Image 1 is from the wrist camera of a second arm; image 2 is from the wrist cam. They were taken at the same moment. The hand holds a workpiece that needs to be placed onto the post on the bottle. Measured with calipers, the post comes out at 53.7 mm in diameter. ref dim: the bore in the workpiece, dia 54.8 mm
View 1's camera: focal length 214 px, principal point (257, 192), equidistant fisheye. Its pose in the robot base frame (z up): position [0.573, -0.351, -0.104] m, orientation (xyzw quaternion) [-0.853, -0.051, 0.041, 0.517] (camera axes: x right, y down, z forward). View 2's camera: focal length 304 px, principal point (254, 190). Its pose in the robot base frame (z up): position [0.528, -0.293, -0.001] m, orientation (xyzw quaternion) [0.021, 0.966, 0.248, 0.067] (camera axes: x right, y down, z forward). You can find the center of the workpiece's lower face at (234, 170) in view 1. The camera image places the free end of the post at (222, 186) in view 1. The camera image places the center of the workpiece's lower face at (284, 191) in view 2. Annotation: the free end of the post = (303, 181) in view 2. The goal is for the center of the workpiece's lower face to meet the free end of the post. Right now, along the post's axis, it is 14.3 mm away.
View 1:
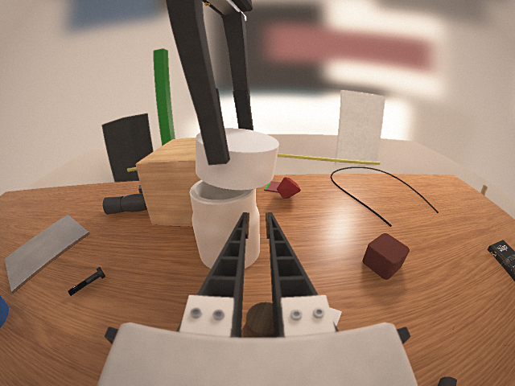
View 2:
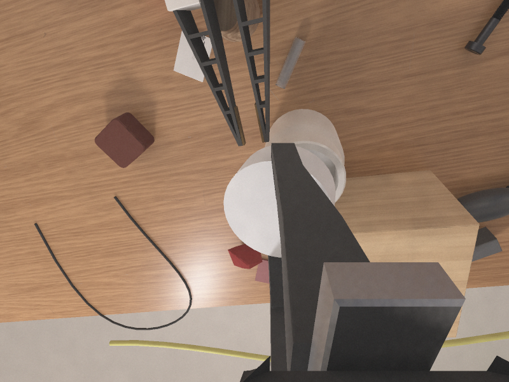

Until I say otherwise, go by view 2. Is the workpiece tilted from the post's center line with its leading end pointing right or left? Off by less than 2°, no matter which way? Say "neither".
Right

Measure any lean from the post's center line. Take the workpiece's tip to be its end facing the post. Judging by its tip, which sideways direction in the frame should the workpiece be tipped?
Left

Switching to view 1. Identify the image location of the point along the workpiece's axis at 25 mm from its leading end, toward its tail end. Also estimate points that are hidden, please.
(237, 139)

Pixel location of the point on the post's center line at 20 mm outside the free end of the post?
(220, 163)

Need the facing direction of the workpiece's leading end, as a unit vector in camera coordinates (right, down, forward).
[-0.13, 0.86, 0.50]

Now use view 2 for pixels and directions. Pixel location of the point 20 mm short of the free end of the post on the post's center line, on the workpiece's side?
(304, 196)

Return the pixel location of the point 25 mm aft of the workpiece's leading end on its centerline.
(276, 212)

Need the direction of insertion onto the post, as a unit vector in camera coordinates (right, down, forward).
[0.12, -0.48, 0.87]

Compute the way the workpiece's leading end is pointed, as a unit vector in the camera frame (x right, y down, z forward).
[0.27, -0.45, 0.85]

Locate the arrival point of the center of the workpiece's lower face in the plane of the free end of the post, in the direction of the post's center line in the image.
(285, 180)

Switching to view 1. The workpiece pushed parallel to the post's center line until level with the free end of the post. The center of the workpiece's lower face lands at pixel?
(235, 187)
